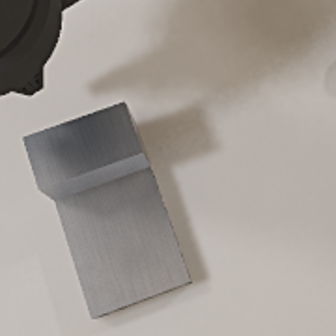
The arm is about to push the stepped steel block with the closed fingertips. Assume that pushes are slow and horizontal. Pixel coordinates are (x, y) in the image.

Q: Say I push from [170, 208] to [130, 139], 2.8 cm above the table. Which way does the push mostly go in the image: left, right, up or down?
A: up

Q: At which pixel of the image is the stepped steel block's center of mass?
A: [103, 189]

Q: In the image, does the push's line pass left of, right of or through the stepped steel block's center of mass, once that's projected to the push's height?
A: Right of it

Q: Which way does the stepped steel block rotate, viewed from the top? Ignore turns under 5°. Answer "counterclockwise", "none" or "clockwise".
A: counterclockwise
